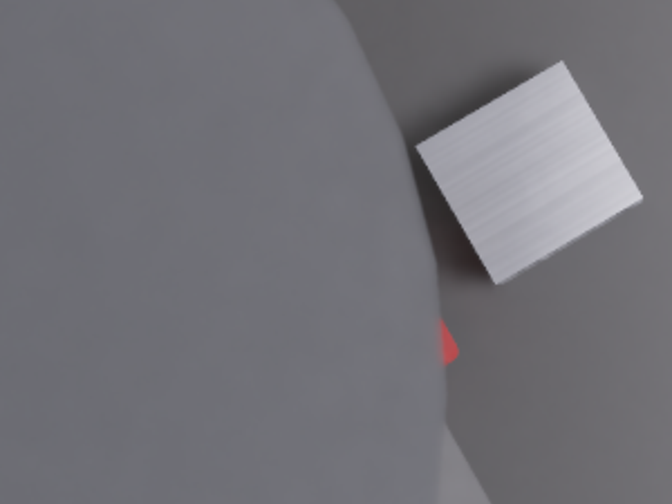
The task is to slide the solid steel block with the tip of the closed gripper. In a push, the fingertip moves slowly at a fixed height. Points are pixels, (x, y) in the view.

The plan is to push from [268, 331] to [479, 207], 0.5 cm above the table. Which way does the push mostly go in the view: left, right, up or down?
right

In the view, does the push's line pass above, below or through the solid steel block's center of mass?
Through it

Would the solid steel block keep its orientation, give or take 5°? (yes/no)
yes
